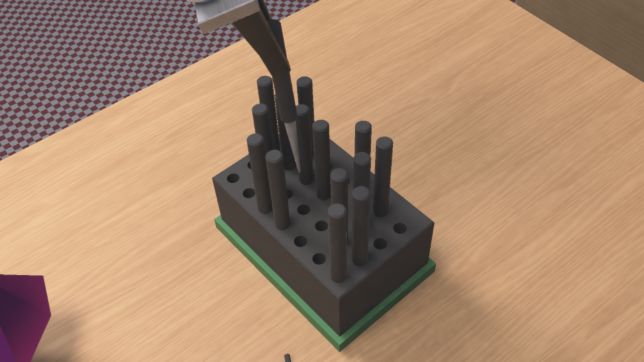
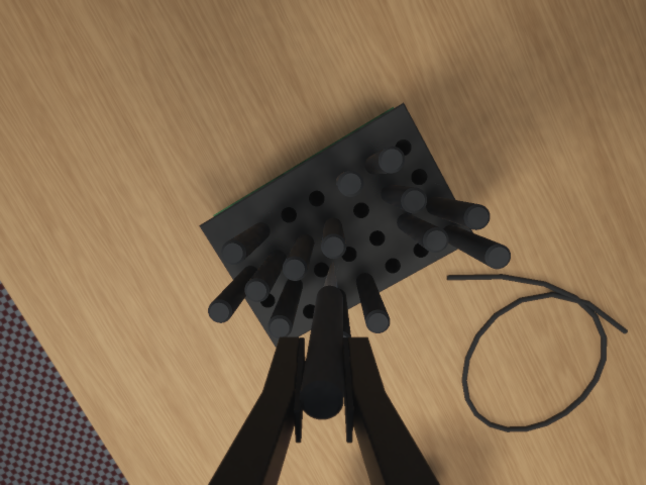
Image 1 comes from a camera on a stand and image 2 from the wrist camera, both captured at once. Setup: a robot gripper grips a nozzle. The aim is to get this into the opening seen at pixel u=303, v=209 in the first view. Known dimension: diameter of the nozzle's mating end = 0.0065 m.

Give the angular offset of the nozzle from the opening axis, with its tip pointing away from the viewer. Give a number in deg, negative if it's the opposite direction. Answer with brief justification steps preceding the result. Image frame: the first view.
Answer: Tip at (299, 171)
50 mm back along its center line: (287, 110)
If it were straight, that would be at (294, 111)
The difference has a component of 1.1 px away from the viewer
At about 1.33 px/mm, that's 1.1 / 1.33 = 0.8 mm
Its back end leans asin(0.8 / 50) = 1° that way, so its tip points toward the viewer
=> -1
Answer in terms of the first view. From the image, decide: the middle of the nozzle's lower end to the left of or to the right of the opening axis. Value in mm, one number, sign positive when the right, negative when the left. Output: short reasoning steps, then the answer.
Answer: Tip at (299, 171), opening at (303, 209)
Gap along the axis ≈ 25.7 mm
Pushed straight in, it lands at (301, 198)
Its miss has a component of 0.8 px to the left
Scale that way ≈ 1.64 px/mm
Offset = 0.8 / 1.64 = 0.5 mm
=> -0.5
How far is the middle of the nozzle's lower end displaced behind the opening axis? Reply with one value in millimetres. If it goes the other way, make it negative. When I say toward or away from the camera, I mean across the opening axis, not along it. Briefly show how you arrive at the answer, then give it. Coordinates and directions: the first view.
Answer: Tip at (299, 171), opening at (303, 209)
Gap along the axis ≈ 25.7 mm
Pushed straight in, it lands at (301, 198)
Its miss has a component of 11.1 px away from the viewer
Scale that way ≈ 1.29 px/mm
Offset = 11.1 / 1.29 = 8.6 mm
=> 8.6
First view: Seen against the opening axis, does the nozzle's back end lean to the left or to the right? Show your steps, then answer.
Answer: Tip at (299, 171)
50 mm back along its center line: (287, 110)
If it were straight, that would be at (294, 111)
The difference has a component of 6.7 px to the left
At about 1.88 px/mm, that's 6.7 / 1.88 = 3.6 mm
Its back end leans asin(3.6 / 50) = 4° that way, so its tip points to the right
=> Left
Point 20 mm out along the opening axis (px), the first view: (301, 189)
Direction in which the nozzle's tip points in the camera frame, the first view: [0.10, 0.64, 0.77]
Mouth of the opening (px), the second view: (349, 254)
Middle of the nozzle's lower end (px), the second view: (332, 263)
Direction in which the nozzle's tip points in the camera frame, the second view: [0.05, -0.23, 0.97]
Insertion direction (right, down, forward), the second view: [0.03, -0.16, 0.99]
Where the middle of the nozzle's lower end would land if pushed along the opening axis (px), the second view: (332, 253)
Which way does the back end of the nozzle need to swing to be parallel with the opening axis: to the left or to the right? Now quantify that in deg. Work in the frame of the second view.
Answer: Right, 1°
